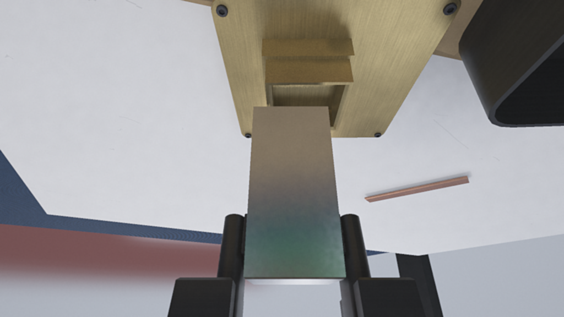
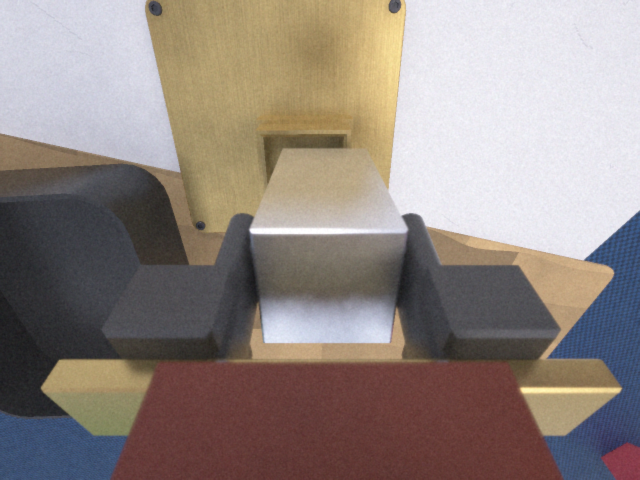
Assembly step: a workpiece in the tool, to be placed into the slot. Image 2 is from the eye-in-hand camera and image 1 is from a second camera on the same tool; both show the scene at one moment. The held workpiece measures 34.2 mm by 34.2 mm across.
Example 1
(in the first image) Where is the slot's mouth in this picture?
[305, 110]
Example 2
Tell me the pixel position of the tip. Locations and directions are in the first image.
[289, 126]
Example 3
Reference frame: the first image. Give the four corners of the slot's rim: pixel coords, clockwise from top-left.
[271, 87], [345, 86], [333, 128], [273, 129]
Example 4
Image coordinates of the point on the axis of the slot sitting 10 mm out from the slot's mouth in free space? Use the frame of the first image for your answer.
[306, 125]
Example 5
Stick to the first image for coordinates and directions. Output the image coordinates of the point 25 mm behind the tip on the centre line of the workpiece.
[290, 170]
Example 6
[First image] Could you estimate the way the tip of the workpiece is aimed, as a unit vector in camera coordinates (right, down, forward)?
[0.00, -0.88, 0.47]
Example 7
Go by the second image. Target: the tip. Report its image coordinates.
[324, 188]
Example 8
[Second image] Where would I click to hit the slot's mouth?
[304, 176]
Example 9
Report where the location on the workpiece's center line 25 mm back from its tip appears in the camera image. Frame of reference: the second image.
[325, 211]
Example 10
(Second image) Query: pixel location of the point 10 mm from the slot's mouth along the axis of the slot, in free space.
[303, 184]
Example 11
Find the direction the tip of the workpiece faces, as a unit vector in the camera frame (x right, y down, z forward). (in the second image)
[0.00, -0.49, 0.87]
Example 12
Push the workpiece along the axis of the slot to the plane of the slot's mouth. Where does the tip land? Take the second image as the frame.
[324, 179]
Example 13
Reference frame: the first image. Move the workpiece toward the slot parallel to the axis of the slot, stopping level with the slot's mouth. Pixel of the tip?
[289, 108]
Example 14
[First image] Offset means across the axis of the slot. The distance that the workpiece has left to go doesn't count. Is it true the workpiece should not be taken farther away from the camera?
No
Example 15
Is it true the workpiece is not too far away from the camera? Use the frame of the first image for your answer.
Yes
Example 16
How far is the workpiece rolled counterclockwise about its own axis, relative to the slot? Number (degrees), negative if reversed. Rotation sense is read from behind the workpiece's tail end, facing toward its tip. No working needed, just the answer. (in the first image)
-0.5
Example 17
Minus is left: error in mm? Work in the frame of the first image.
-8.9 mm
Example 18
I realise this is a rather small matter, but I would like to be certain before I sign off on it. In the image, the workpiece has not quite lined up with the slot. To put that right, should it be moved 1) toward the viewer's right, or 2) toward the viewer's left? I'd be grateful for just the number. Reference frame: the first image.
1
